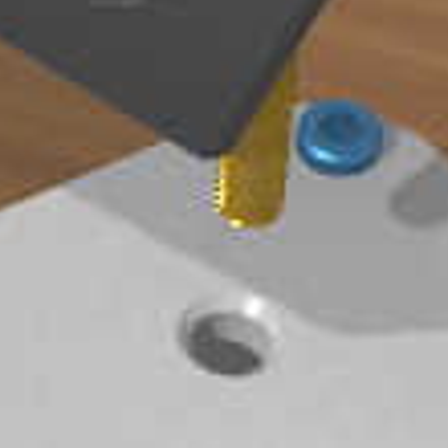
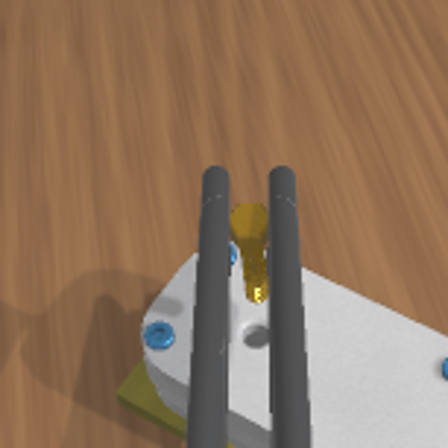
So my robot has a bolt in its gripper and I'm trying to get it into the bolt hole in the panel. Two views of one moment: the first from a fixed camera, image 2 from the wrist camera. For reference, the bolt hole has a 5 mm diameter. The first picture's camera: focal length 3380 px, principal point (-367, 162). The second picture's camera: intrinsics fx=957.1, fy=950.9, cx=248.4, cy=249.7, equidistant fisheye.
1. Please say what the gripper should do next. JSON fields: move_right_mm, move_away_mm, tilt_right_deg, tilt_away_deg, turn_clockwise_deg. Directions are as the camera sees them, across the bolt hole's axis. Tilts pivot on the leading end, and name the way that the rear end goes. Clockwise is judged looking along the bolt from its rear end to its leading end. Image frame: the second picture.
{"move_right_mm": -0.9, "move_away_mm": 0.1, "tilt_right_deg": 0, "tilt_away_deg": 2, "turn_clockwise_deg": 0}
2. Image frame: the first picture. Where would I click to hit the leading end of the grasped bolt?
(248, 204)
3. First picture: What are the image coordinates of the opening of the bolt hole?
(231, 334)
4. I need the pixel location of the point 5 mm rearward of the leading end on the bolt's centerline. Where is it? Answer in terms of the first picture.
(254, 146)
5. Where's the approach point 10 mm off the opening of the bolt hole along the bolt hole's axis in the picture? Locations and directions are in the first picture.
(249, 229)
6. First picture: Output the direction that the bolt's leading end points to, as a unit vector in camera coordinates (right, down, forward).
[0.07, 0.67, 0.74]
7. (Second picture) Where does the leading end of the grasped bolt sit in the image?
(257, 293)
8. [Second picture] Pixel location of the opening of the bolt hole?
(255, 333)
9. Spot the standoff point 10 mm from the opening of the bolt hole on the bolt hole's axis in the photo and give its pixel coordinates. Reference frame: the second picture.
(252, 304)
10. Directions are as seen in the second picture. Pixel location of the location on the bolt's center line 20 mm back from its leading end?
(250, 227)
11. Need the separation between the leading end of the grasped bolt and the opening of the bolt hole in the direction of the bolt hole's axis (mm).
13.2 mm
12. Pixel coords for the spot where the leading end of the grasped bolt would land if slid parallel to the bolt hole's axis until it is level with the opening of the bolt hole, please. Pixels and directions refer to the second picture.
(260, 333)
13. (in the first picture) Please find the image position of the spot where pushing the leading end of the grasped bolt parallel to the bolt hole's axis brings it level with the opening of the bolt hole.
(225, 345)
